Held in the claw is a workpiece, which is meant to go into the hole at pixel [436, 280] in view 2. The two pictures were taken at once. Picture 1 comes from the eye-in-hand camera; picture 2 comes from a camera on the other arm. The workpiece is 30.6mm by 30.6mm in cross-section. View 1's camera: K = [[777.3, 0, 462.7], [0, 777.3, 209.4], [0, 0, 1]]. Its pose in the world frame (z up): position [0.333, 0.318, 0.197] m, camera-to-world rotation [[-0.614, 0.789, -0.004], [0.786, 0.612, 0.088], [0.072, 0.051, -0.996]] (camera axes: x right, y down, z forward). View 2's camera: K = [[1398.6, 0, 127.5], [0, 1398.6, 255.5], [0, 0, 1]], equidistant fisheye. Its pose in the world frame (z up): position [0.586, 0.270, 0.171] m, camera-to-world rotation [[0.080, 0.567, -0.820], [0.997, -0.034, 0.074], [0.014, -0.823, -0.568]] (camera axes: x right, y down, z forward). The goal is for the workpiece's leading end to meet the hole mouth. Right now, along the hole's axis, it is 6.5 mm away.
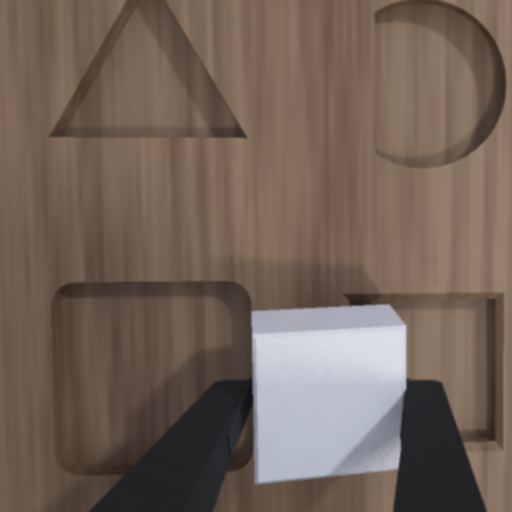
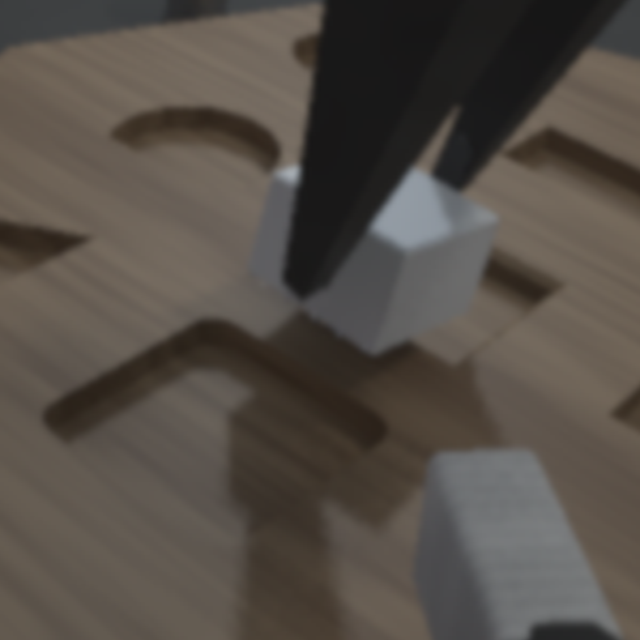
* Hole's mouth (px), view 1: [423, 373]
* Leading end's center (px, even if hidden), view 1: [322, 372]
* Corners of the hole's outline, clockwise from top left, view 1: [348, 301], [496, 299], [496, 443], [349, 447]
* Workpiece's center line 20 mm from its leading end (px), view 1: [331, 402]
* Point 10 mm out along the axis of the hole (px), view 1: [424, 384]
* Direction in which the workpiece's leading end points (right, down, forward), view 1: [-0.26, -0.10, 0.96]
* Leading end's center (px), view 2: [358, 294]
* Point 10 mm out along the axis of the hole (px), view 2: [444, 238]
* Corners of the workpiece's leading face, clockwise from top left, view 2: [251, 274], [346, 242], [461, 314], [371, 354]
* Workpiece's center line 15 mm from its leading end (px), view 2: [380, 225]
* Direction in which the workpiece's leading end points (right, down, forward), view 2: [-0.19, 0.86, 0.48]
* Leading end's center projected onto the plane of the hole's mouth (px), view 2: [354, 322]
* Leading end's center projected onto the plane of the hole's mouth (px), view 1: [325, 365]
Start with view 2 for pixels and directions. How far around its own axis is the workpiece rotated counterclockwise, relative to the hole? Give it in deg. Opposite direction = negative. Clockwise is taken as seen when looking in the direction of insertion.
0
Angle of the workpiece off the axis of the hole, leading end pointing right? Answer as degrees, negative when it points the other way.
-9
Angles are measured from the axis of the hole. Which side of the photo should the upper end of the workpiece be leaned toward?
The left.
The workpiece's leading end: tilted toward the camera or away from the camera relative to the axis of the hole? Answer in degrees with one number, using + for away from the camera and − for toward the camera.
-8
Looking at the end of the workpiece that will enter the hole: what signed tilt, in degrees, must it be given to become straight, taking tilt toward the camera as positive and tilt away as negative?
-8°
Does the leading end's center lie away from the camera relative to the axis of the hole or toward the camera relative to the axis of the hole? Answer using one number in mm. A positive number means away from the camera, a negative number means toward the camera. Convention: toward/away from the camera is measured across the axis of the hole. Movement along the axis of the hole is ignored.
-18.1
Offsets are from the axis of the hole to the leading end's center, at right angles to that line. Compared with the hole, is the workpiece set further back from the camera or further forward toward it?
Further forward
